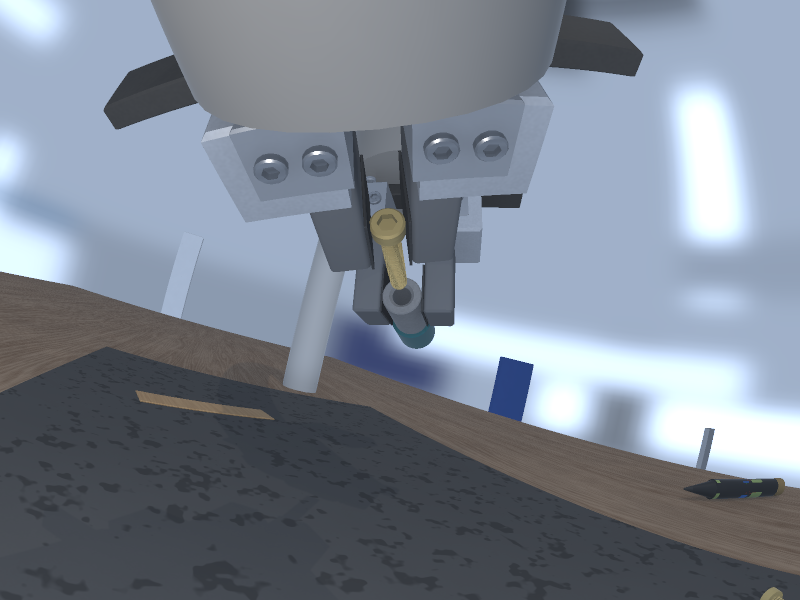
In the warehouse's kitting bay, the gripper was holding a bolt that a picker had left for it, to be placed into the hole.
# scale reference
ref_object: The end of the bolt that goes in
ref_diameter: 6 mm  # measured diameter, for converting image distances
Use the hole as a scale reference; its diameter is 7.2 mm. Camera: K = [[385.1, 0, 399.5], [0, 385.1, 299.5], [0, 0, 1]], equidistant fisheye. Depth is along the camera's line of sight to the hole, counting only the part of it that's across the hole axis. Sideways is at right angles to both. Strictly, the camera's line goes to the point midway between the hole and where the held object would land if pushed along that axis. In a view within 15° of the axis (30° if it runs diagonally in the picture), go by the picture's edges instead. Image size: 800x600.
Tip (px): (399, 282)
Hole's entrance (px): (401, 295)
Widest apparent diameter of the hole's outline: 19 px
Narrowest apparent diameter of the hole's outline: 18 px
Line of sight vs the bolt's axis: 21°
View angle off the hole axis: 23°
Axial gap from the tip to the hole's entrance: 7 mm
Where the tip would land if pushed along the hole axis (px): (401, 289)
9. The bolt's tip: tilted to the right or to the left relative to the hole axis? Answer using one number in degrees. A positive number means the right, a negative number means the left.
-4
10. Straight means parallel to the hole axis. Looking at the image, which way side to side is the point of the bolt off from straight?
Left
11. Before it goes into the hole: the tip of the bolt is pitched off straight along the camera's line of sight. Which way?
Away from the lens
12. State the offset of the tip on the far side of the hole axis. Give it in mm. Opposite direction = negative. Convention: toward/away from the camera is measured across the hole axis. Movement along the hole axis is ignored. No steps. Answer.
2
